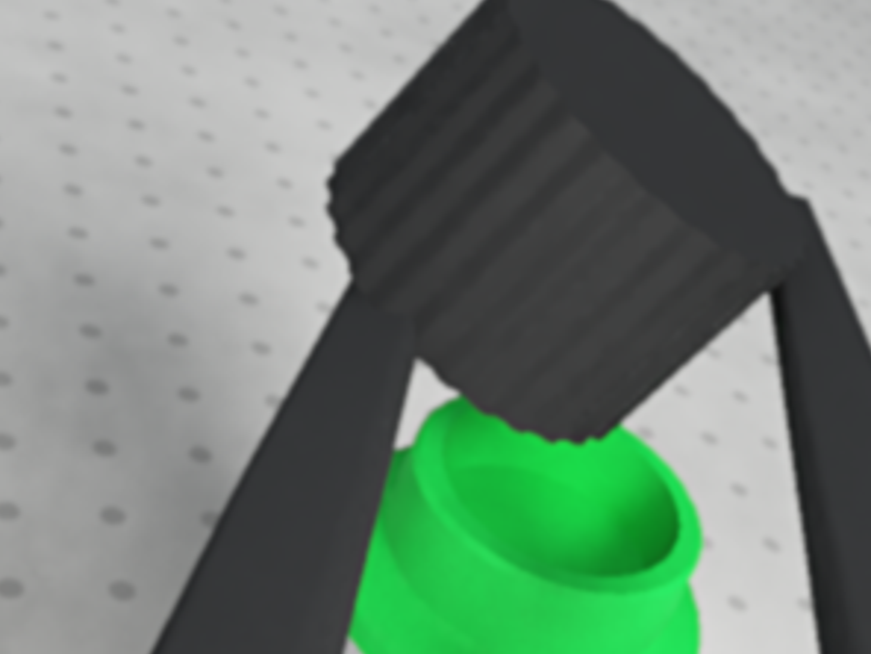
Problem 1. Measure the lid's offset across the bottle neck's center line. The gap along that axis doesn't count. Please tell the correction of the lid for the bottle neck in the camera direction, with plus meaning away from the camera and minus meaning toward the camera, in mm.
-1.0 mm

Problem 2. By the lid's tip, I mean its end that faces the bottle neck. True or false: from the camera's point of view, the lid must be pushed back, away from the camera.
False

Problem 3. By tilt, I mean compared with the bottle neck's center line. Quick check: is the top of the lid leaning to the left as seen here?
No.

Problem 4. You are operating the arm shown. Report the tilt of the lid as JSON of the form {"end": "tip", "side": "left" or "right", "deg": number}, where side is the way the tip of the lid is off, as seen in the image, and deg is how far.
{"end": "tip", "side": "left", "deg": 20}

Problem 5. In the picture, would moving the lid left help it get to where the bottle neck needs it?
No
